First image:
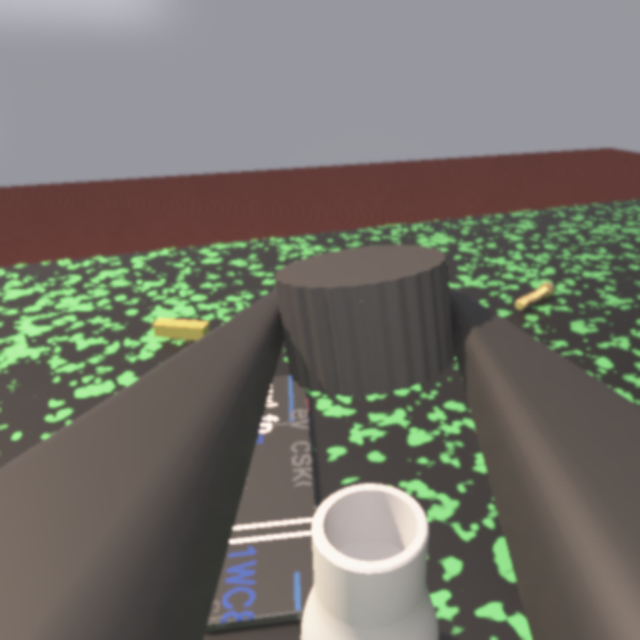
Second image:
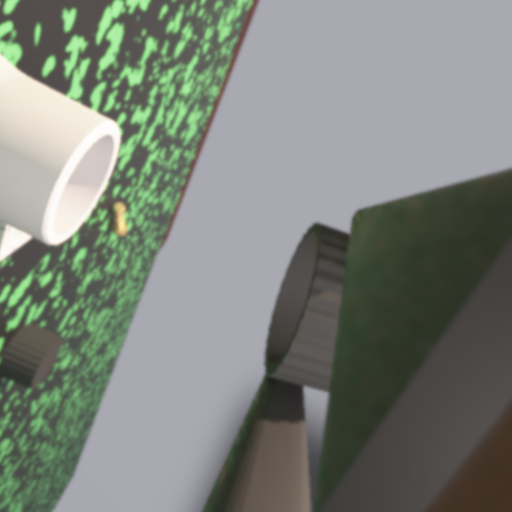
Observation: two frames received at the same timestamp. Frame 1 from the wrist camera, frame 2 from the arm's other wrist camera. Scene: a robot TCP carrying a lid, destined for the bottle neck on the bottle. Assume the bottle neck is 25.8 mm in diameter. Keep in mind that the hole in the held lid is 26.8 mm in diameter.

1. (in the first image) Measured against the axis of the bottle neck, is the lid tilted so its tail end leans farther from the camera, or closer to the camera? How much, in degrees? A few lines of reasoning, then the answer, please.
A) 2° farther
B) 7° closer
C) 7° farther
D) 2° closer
If it were straight, the lid would be seen about 61° from end-on
It's seen about 68° from end-on
Its tail end leans 68 - 61 = 7° farther from the camera, so its leading end points closer to the camera
Answer: C
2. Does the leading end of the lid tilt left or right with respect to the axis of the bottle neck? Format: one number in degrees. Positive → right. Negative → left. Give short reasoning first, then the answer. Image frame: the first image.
Leading end at (371, 359)
10 mm back along its center line: (365, 308)
If it were straight, that would be at (372, 310)
The difference has a component of 6.4 px left
At about 5.5 px/mm, that's 6.4 / 5.5 = 1.2 mm
Its tail end leans asin(1.2 / 10) = 7° that way, so its leading end points right
Answer: 7
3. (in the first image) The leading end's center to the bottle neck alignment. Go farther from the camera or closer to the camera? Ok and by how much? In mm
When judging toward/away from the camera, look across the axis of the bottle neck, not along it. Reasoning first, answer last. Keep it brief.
The first image: leading end at (371, 359), bottle neck at (370, 522)
The second image: leading end at (290, 297), bottle neck at (85, 184)
Let g be the gap along the axis, d the offset away from the first image's camera, and s the offset to the right in the first image
s ≈ 0.2 mm
In the first image it looks 28.1 mm out along the axis: 0.72 g + 0.69 d = 28.1
In the second image it looks 40.8 mm out along the axis: 0.96 g + 0.25 d + 0.1 s = 40.8
Solving: g = 43.8 mm, d = -4.9 mm
Answer: 4.9 mm farther
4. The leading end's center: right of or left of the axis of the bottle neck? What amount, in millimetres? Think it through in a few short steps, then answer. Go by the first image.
Leading end at (371, 359), bottle neck at (370, 522)
Gap along the axis ≈ 43.5 mm
Pushed straight on, it lands at (371, 539)
Its miss has a component of 1.1 px right
Scale that way ≈ 4.58 px/mm
Offset = 1.1 / 4.58 = 0.2 mm
Answer: 0.2 mm right
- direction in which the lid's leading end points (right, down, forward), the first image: [0.12, 0.96, 0.24]
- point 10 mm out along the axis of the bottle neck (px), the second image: (136, 209)
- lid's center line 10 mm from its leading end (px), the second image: (338, 312)
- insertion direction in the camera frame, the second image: [-0.88, -0.45, -0.17]
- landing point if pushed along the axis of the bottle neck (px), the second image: (74, 191)
